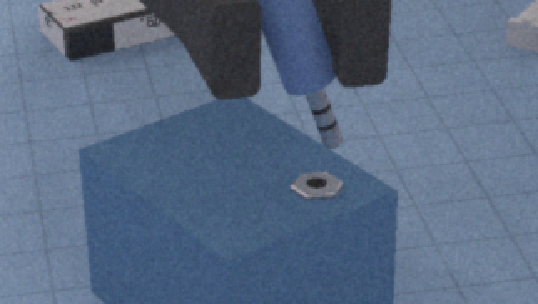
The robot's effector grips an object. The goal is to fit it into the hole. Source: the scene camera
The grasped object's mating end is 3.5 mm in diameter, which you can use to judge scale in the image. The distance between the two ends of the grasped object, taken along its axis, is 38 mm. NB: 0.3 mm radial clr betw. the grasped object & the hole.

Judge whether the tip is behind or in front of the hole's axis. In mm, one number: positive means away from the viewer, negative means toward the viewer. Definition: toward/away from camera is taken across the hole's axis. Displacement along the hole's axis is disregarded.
-16.0
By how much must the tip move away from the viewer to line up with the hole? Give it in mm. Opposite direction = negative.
16.0
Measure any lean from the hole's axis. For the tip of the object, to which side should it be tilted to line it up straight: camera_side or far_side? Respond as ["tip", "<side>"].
["tip", "camera_side"]
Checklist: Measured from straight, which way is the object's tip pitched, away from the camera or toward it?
The tip is pitched 5° away from the camera.
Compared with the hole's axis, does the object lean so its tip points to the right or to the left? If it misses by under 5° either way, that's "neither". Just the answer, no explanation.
Right
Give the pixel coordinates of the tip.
(334, 144)
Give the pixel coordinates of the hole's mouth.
(316, 183)
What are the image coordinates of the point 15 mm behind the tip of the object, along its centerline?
(308, 74)
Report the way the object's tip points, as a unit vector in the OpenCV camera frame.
[0.36, 0.73, 0.59]
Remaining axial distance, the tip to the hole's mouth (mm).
17.2 mm
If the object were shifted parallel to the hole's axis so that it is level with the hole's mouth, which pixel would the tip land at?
(333, 227)
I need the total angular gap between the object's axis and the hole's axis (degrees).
18°
